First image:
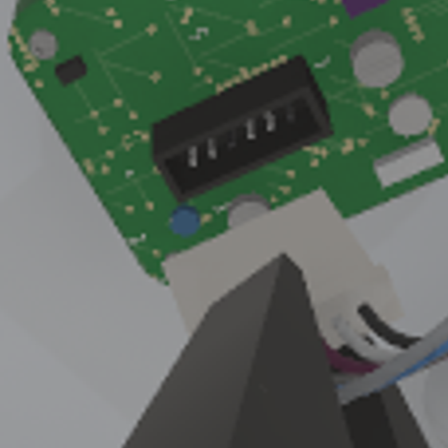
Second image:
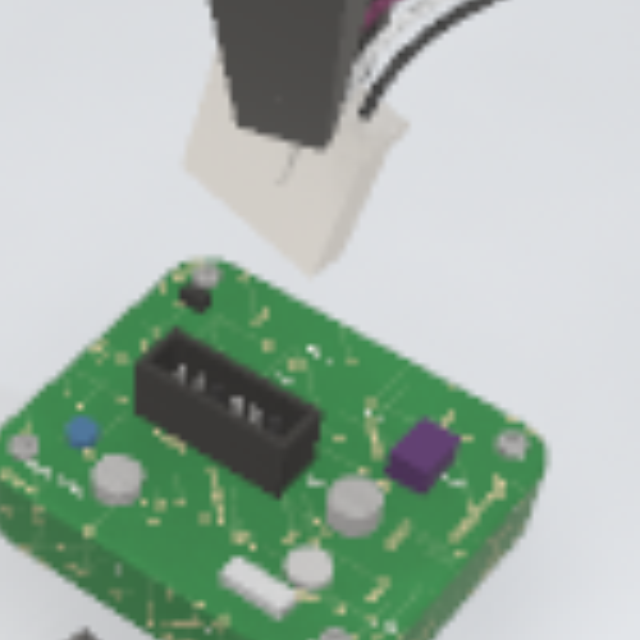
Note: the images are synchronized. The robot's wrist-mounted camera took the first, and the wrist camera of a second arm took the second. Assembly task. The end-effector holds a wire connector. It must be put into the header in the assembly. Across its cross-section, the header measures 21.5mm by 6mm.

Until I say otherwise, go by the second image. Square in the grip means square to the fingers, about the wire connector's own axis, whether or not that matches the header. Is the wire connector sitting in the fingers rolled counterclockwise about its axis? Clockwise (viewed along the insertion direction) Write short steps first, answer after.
Across its leading end, its midline runs from (196, 156) to (325, 268)
Square in the fingers, that would run from (179, 174) to (341, 250)
So it's rolled about 20° clockwise
=> no
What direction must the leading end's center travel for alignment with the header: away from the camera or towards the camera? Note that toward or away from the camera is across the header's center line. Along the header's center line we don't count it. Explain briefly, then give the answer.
The second image: leading end at (260, 212), header at (228, 386)
The first image: leading end at (248, 242), header at (241, 146)
Let g be the gap along the axis, d the offset away from the second image's camera, and s the offset to the right in the second image
s ≈ 1.7 mm
In the second image it looks 20.4 mm out along the axis: 0.67 g + 0.74 d = 20.4
In the first image it looks 11.4 mm out along the axis: 0.47 g - 0.53 d - 0.7 s = 11.4
Solving: g = 28.6 mm, d = 1.6 mm
=> towards
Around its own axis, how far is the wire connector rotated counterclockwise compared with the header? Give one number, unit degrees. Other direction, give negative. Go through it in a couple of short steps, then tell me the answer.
Across its leading end, its midline runs from (196, 156) to (325, 268)
Matched to the header, that would run from (190, 161) to (331, 264)
So it's rolled about 5° clockwise
=> -5
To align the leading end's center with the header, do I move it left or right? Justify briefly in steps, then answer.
Leading end at (260, 212), header at (228, 386)
Gap along the axis ≈ 28.5 mm
Pushed straight in, it lands at (242, 377)
Its miss has a component of 13.3 px right
Scale that way ≈ 7.75 px/mm
Offset = 13.3 / 7.75 = 1.7 mm
=> left
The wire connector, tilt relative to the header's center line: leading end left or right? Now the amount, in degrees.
left, 10°
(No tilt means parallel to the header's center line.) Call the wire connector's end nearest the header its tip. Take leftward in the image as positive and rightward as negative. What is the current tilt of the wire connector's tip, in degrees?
10°
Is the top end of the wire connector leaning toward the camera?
Yes
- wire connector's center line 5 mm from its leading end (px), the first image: (258, 261)
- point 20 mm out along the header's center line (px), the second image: (239, 274)
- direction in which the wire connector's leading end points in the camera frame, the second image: [-0.12, 0.44, 0.89]
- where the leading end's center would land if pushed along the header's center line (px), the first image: (238, 131)
